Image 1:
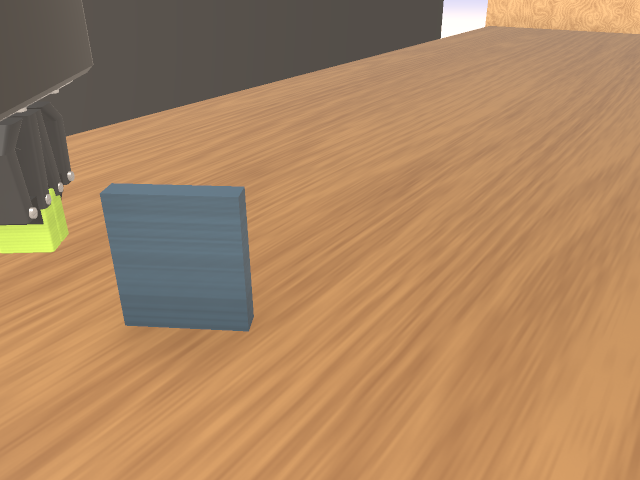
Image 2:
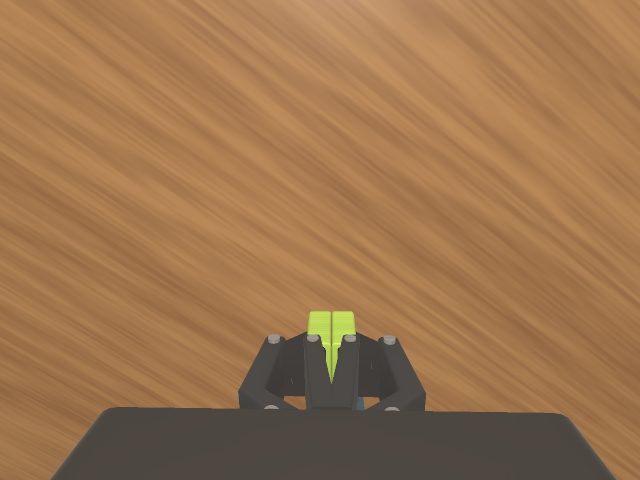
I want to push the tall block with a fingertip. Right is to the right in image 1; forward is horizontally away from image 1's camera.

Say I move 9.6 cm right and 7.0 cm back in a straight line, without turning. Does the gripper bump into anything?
Yes
